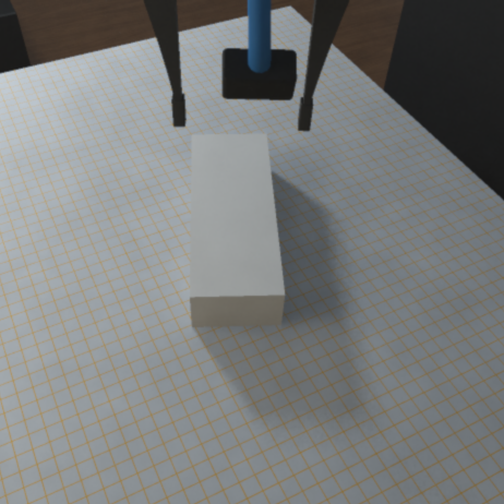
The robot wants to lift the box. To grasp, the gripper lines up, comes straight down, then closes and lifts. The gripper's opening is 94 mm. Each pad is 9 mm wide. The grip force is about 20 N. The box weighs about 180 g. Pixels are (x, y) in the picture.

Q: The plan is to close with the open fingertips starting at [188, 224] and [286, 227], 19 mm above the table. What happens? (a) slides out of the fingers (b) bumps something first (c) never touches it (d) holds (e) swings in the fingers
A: d
